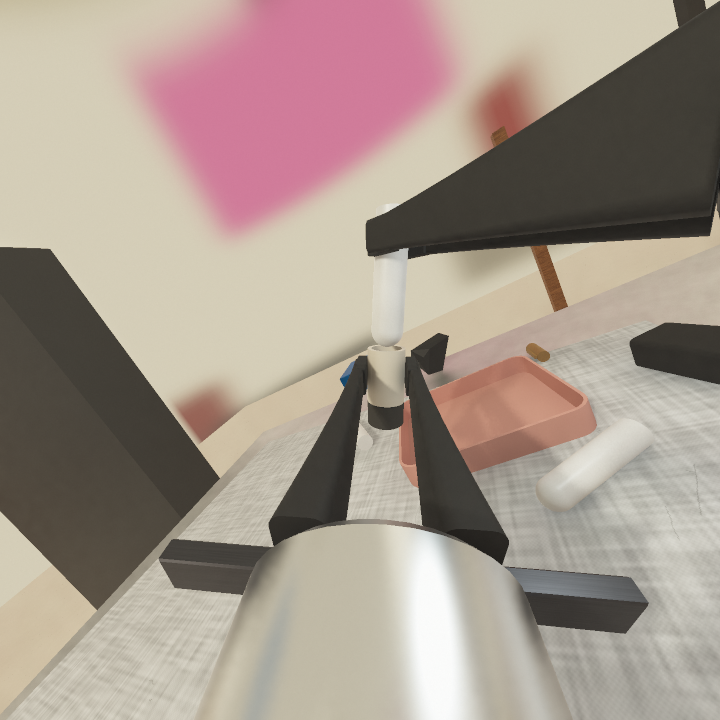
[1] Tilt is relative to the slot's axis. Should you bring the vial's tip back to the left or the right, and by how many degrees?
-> The right, 2°
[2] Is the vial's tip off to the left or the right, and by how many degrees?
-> The left, 2°
